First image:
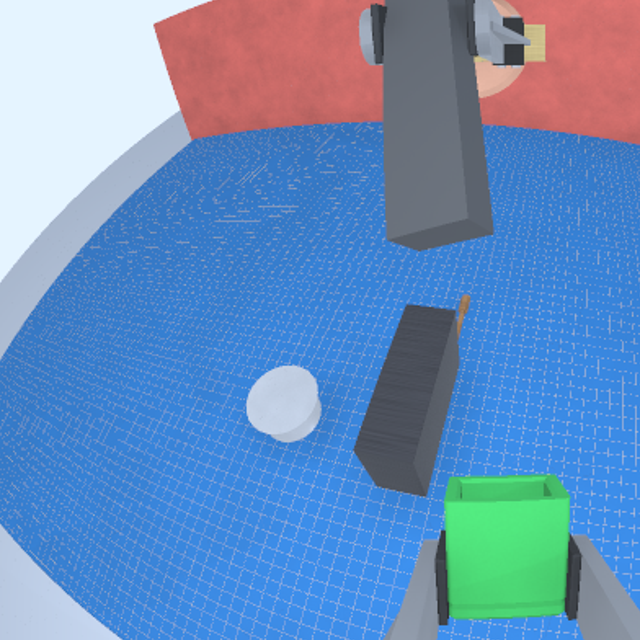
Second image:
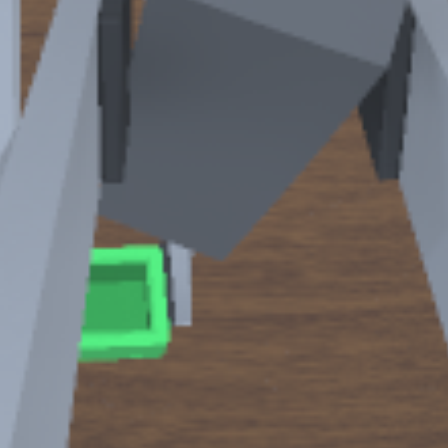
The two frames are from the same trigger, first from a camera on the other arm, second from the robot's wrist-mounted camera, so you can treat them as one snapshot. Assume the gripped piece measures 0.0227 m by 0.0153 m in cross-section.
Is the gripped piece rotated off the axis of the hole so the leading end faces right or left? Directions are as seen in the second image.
left
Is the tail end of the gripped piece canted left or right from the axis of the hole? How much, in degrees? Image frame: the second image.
right, 4 deg
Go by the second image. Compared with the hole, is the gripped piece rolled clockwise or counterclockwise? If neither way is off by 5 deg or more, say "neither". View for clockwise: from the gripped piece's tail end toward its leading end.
clockwise
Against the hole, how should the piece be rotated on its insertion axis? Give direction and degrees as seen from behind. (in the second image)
Anticlockwise 25°
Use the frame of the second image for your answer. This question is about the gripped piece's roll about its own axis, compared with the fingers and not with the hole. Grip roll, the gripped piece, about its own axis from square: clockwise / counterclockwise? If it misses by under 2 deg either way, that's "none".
clockwise
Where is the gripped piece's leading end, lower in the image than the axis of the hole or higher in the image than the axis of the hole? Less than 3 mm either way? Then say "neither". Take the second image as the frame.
higher
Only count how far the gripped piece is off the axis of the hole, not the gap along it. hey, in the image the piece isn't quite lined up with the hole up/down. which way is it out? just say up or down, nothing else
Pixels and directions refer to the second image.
up
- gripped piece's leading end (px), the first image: [441, 236]
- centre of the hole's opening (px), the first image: [505, 487]
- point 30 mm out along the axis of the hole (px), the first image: [504, 376]
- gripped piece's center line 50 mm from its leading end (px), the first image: [430, 79]
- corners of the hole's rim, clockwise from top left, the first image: [461, 479], [544, 477], [554, 494], [459, 497]
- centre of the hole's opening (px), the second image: [94, 297]
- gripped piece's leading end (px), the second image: [174, 199]
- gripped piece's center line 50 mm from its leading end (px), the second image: [218, 112]
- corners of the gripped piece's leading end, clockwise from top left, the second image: [128, 137], [251, 183], [222, 261], [94, 213]
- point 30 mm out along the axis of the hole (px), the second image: [90, 277]
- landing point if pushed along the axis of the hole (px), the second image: [162, 263]
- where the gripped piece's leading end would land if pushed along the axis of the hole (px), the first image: [445, 496]
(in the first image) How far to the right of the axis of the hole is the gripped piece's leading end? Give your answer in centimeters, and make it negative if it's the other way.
-1.56
